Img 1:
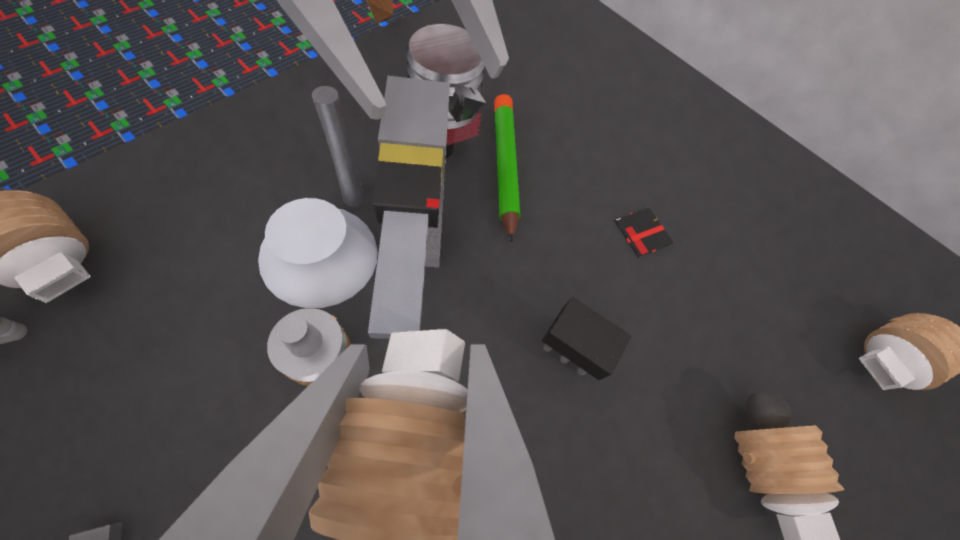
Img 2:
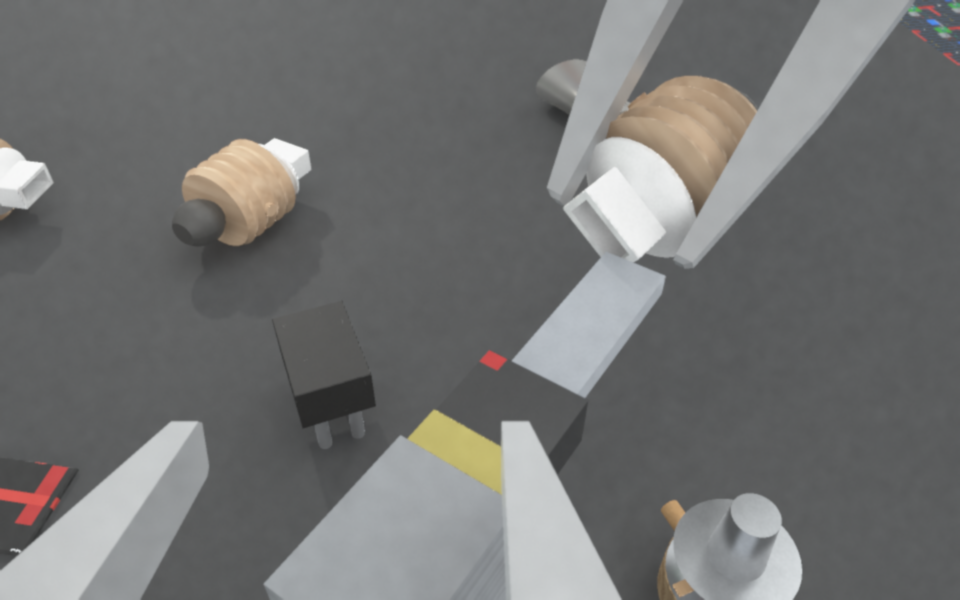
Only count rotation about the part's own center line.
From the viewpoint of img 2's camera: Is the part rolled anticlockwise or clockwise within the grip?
Clockwise
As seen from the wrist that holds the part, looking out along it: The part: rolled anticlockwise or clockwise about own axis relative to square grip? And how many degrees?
27.7° anticlockwise
